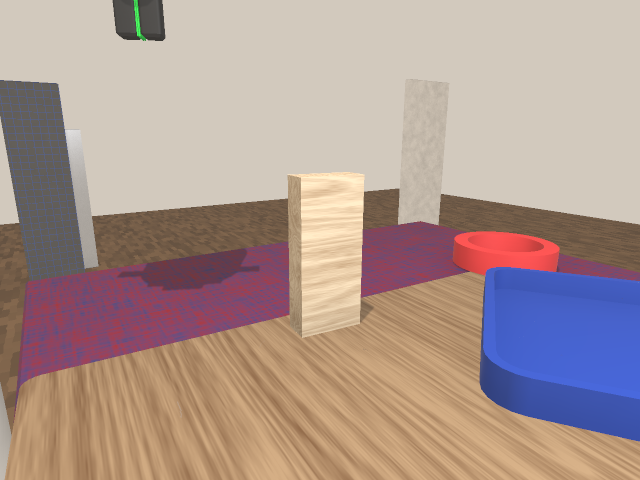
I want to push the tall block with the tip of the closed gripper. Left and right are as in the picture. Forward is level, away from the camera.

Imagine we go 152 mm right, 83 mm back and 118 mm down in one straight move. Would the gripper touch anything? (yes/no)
no
